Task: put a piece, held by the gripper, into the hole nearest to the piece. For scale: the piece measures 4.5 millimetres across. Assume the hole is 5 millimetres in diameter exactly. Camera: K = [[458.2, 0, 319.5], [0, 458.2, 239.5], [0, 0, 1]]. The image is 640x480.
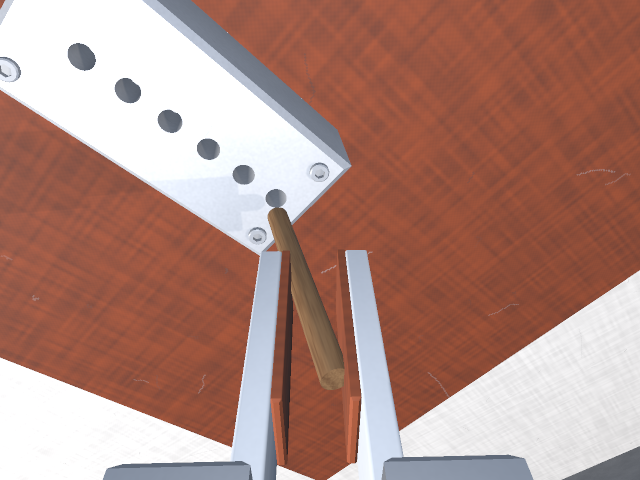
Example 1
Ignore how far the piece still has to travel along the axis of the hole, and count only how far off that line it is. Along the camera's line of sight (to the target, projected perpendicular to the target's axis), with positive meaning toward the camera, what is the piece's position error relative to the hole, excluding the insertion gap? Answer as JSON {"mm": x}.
{"mm": -1}
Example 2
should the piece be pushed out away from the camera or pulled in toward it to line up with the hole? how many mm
pulled in toward the camera, 1 mm
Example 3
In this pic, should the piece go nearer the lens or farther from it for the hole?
Nearer
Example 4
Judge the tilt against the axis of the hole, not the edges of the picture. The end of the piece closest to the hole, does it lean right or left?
It leans left.
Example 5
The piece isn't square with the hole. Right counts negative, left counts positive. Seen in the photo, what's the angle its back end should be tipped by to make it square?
8°
